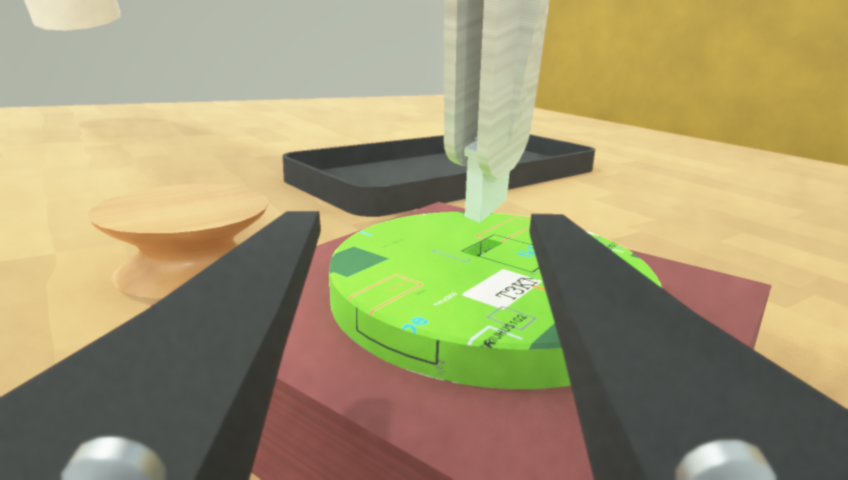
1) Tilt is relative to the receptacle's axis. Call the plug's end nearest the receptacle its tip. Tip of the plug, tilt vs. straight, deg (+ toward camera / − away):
-17°

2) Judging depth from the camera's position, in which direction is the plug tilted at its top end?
Toward the camera's position

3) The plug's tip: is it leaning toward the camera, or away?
away
